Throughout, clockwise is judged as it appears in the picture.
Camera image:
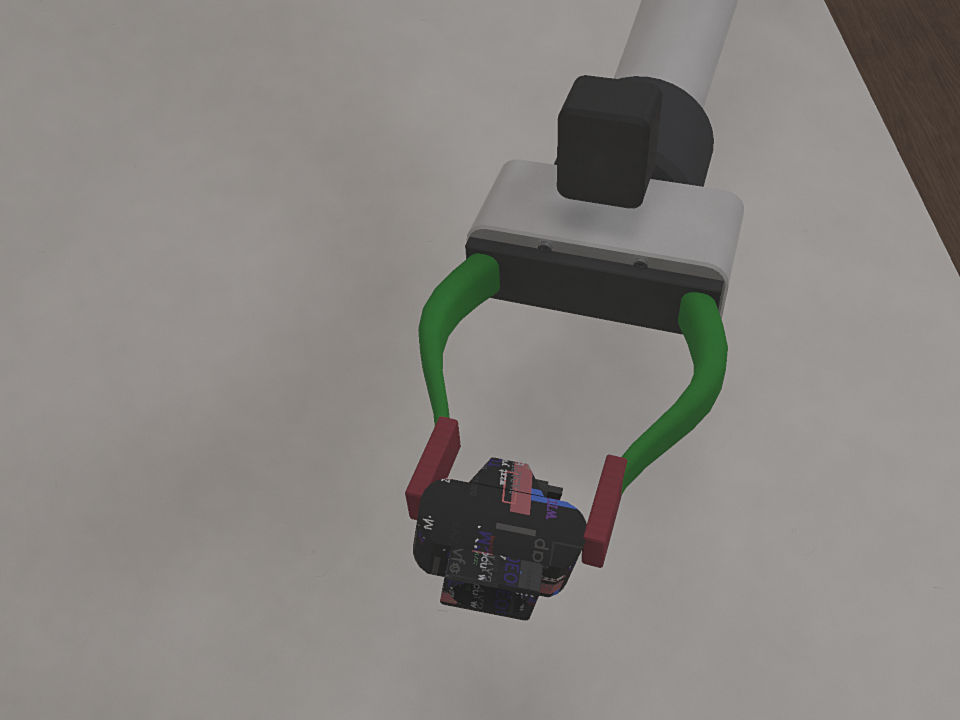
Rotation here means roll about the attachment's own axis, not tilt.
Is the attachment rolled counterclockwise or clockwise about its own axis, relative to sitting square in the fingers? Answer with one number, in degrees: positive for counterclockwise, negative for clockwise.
-11
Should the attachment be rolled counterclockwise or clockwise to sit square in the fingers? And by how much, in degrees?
11° counterclockwise
